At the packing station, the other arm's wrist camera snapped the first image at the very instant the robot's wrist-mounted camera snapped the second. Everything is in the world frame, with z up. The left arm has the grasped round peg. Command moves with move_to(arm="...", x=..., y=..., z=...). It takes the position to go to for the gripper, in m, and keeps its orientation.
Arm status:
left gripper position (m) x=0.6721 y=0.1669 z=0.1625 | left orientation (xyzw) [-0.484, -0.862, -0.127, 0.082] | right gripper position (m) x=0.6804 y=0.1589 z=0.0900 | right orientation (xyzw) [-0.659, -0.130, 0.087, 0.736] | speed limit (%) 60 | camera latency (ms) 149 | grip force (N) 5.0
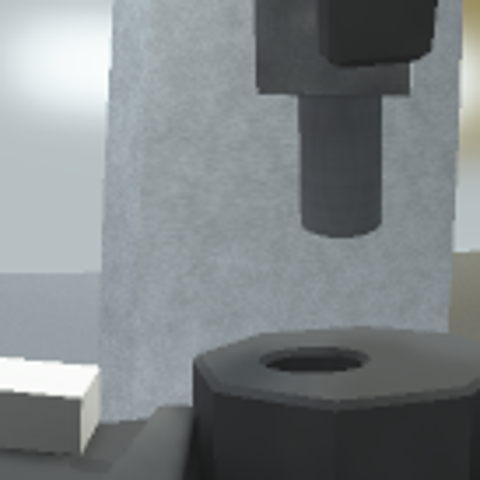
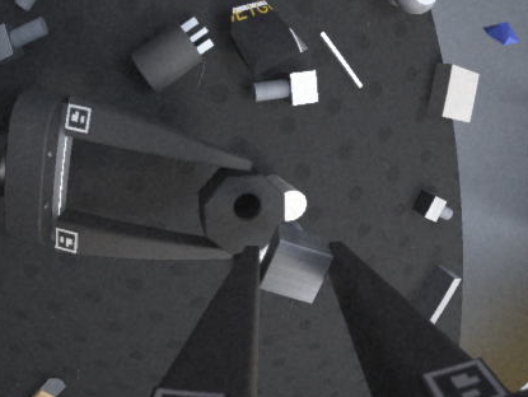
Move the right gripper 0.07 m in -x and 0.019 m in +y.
move_to(arm="right", x=0.6104, y=0.1779, z=0.0900)
